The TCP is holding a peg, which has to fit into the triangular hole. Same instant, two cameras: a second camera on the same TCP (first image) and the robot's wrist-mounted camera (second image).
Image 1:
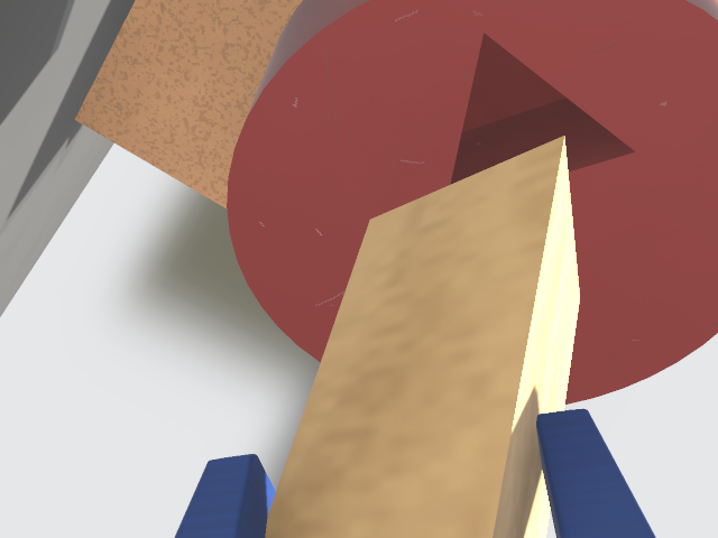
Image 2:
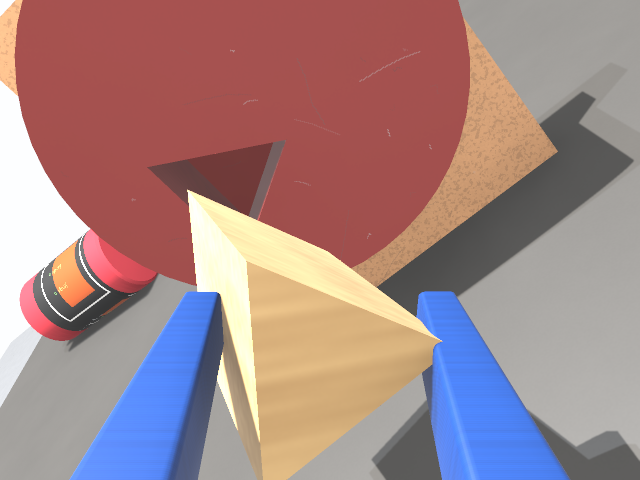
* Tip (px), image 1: (500, 224)
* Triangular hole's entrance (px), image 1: (520, 136)
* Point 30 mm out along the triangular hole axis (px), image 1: (532, 221)
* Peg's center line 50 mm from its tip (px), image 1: (437, 503)
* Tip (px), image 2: (241, 263)
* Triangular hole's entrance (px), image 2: (226, 190)
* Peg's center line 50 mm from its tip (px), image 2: (293, 329)
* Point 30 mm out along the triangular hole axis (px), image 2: (220, 232)
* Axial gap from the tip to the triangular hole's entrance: 0.037 m
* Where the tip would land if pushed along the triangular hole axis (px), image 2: (245, 207)
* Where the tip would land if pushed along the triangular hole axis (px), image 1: (490, 117)
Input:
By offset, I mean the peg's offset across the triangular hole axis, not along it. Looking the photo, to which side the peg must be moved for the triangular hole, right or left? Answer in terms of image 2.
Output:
Left
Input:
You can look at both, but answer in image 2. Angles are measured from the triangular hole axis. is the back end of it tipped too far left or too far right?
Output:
right
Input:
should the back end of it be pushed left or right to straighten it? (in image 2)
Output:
left
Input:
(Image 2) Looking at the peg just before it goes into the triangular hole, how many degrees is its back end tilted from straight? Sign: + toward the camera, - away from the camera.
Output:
+15°
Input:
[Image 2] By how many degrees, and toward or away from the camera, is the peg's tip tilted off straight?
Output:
15 degrees, away from the camera.
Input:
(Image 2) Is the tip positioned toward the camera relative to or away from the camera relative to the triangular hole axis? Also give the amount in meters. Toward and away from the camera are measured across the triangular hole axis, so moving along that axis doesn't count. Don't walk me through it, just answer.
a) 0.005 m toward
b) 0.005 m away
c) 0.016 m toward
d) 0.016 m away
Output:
b
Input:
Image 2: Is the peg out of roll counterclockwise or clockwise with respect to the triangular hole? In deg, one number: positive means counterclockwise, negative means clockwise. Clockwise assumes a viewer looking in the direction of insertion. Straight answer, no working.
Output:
-40
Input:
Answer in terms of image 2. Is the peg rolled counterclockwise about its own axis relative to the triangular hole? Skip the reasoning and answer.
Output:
No
